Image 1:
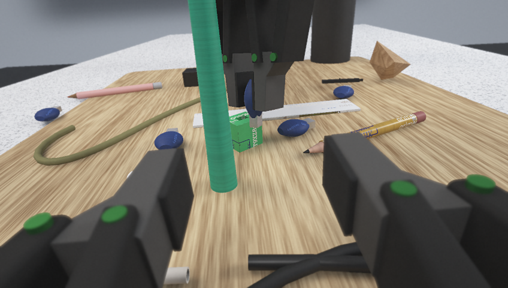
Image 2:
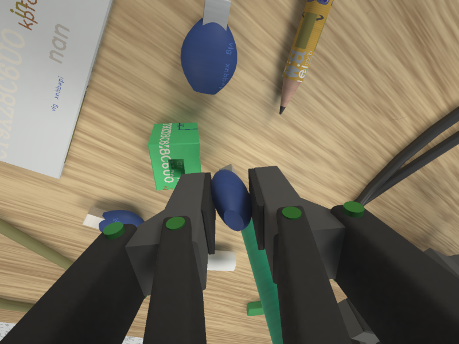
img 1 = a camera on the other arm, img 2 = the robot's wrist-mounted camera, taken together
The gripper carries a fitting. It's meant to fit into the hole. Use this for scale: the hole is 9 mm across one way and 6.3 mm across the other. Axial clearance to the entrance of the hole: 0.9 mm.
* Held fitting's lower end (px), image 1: (256,126)
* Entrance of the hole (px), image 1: (241,117)
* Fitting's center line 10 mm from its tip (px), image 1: (255,112)
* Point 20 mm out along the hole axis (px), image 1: (239,92)
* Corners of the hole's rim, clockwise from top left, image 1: (234,118), (244,115), (248,117), (239,120)
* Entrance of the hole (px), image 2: (176,168)
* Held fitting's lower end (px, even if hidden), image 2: (229,173)
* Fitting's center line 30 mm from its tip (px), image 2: (233,216)
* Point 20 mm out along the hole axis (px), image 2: (174,198)
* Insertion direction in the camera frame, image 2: [-0.15, -0.55, 0.82]
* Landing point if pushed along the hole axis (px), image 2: (229,172)
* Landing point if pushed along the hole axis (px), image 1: (256,127)

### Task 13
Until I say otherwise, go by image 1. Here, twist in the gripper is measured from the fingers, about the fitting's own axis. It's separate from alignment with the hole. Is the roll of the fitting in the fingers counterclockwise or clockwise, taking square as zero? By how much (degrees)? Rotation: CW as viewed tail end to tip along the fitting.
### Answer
Counterclockwise, 22.6°

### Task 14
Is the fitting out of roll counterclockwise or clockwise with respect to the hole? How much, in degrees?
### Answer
Counterclockwise, 27.9°

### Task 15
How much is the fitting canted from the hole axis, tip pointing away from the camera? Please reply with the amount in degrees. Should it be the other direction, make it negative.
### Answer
-8.9

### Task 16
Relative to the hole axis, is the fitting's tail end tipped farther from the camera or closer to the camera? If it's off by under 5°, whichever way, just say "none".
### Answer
Farther

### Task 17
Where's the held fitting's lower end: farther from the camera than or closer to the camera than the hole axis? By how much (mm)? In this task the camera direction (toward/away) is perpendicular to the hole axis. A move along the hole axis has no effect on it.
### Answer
Closer, 21 mm
